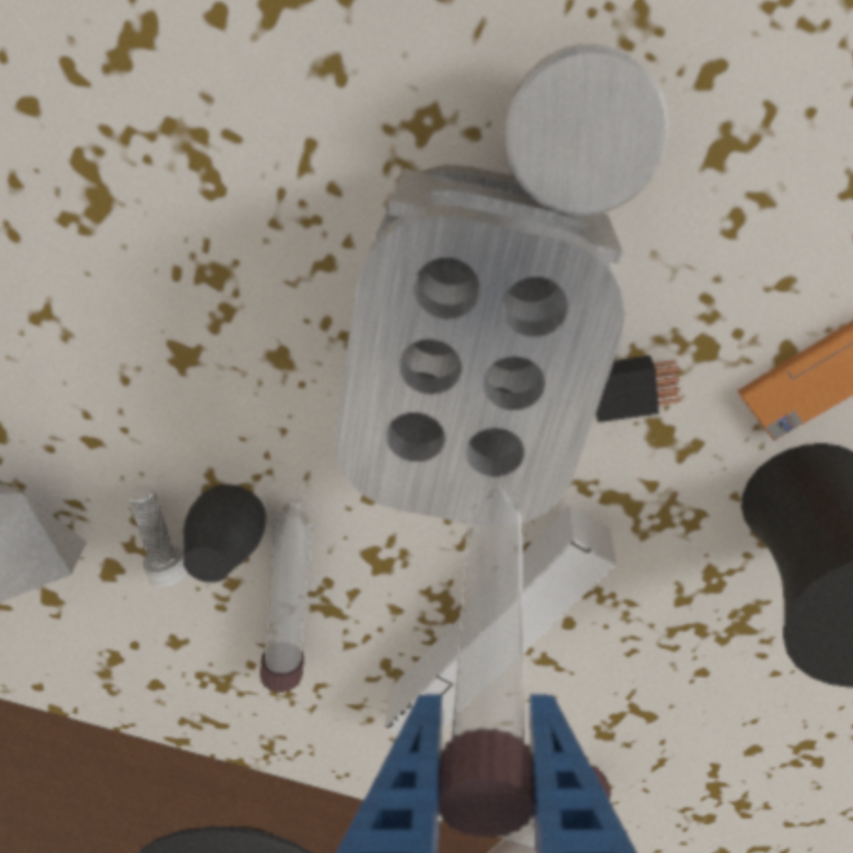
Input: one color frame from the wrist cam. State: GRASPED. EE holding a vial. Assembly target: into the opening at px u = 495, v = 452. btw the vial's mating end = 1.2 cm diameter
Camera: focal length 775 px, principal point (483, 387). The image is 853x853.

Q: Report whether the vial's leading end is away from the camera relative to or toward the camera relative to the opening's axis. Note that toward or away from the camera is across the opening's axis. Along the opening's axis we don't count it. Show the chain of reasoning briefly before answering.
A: Tip at (495, 490), opening at (495, 452)
Gap along the axis ≈ 3.0 mm
Pushed straight in, it lands at (495, 483)
Its miss has a component of 30.4 px away from the camera
Scale that way ≈ 3.42 px/mm
Offset = 30.4 / 3.42 = 8.9 mm
Answer: away
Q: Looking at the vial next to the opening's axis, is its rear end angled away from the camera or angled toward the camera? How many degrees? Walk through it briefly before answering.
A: If it were straight, the vial would be seen about 37° from end-on
It's seen about 37° from end-on
Its rear end leans 37 - 37 = 0°
Answer: 0°
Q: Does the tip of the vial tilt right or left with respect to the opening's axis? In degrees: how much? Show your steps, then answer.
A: Tip at (495, 490)
50 mm back along its center line: (490, 656)
If it were straight, that would be at (495, 657)
The difference has a component of 4.9 px left
At about 5.47 px/mm, that's 4.9 / 5.47 = 0.9 mm
Its rear end leans asin(0.9 / 50) = 1° that way, so its tip points right
Answer: right, 1°
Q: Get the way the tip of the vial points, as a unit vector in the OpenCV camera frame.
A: [0.03, -0.49, 0.87]
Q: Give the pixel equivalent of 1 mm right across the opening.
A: 4.2
